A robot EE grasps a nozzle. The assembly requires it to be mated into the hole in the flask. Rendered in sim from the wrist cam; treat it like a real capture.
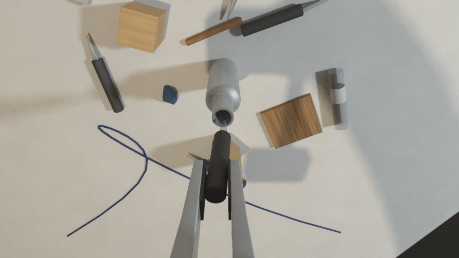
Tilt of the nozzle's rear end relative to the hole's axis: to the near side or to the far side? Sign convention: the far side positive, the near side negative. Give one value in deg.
-1

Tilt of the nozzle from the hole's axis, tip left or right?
Right

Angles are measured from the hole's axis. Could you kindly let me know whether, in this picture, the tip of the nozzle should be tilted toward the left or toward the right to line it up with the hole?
The tip should be tilted toward the left.

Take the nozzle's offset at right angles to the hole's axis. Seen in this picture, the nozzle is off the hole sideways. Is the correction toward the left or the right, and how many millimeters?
Toward the left, 2 mm

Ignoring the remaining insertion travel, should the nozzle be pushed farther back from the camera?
No.

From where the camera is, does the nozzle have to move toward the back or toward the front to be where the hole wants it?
front

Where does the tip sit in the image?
[224, 120]

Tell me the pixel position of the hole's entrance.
[222, 117]

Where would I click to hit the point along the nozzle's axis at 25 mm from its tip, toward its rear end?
[222, 134]

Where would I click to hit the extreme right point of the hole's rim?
[231, 117]

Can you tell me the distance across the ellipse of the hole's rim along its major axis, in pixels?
18 px

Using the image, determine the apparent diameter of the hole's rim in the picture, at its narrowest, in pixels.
16 px

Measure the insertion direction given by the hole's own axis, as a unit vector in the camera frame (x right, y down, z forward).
[0.00, -0.49, 0.87]

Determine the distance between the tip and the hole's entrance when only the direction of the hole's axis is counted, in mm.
2 mm

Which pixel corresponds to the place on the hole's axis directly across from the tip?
[222, 118]

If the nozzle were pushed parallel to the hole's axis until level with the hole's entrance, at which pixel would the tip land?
[224, 119]

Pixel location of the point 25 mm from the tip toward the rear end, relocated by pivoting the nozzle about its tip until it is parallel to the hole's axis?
[224, 135]
